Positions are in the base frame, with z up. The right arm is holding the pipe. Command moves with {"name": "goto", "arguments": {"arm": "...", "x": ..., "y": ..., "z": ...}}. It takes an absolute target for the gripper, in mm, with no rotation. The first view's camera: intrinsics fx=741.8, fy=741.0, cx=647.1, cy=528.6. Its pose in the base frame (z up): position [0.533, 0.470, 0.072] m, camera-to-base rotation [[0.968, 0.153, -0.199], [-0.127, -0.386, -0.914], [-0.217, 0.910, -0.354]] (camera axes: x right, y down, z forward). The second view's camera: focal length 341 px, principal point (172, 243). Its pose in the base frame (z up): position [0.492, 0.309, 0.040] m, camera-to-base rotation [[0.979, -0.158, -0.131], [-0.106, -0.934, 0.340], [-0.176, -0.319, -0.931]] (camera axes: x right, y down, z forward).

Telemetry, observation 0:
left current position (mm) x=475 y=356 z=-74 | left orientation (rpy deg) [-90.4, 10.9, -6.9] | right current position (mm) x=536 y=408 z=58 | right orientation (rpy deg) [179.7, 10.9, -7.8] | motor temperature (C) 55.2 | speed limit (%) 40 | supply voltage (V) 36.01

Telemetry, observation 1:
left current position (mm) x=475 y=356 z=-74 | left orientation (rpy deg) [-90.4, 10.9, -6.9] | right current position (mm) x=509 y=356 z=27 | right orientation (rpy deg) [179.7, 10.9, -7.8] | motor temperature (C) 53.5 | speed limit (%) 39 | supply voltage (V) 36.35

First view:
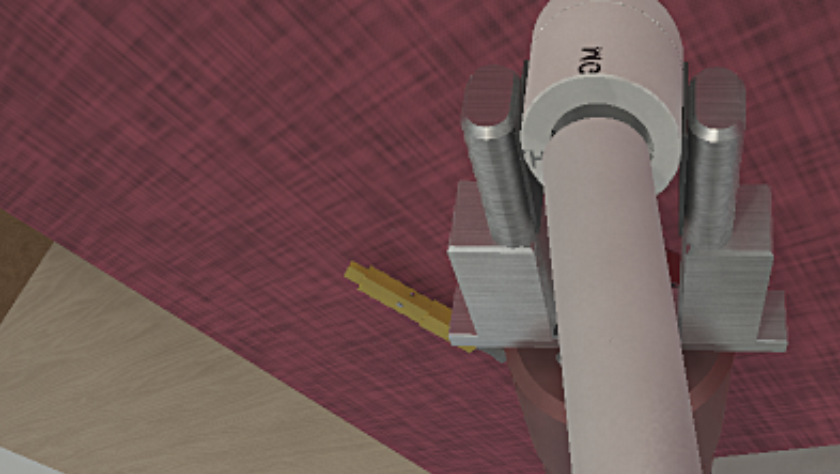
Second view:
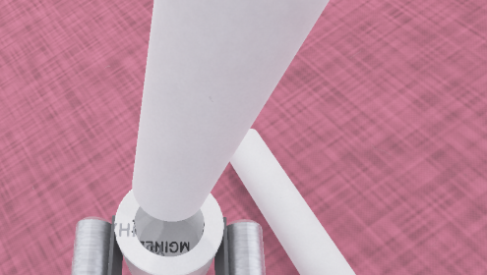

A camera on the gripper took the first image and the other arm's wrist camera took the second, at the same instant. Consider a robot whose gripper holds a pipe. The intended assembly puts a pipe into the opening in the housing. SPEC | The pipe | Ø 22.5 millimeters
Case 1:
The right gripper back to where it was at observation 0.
{"name": "goto", "arguments": {"arm": "right", "x": 536, "y": 408, "z": 58}}
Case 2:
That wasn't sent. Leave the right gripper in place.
{"name": "goto", "arguments": {"arm": "right", "x": 509, "y": 356, "z": 27}}
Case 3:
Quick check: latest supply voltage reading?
36.35 V
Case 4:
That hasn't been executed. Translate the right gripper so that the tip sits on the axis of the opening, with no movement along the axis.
{"name": "goto", "arguments": {"arm": "right", "x": 508, "y": 349, "z": 27}}
